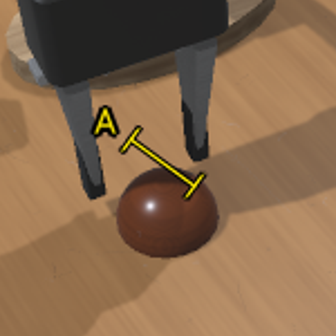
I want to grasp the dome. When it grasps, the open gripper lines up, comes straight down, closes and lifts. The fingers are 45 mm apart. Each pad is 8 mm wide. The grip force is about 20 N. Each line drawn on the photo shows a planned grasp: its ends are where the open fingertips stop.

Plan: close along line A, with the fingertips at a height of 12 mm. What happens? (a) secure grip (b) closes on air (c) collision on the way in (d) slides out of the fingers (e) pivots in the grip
c
